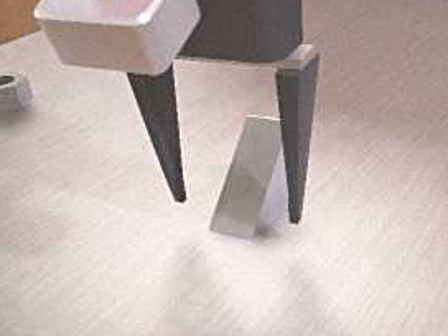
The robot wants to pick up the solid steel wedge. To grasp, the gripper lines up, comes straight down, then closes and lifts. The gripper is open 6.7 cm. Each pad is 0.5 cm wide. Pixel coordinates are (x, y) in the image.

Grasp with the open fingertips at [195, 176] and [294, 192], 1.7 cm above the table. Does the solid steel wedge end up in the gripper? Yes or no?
Yes
